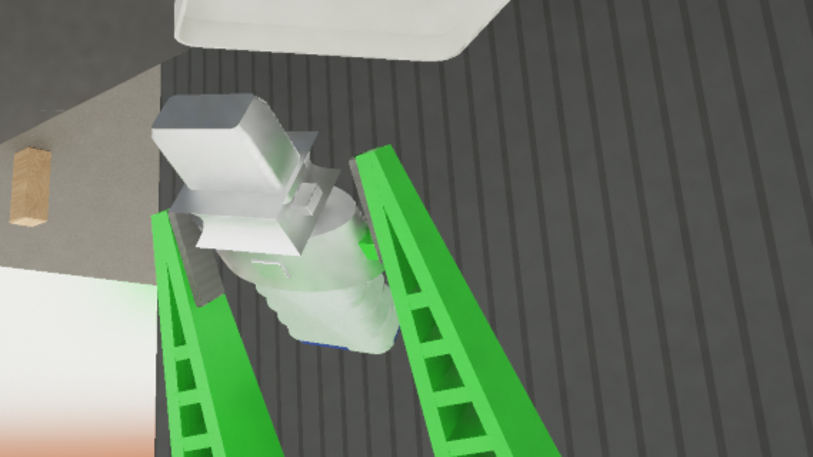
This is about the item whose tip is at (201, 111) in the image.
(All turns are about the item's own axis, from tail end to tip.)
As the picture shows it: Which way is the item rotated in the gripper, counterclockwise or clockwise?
clockwise
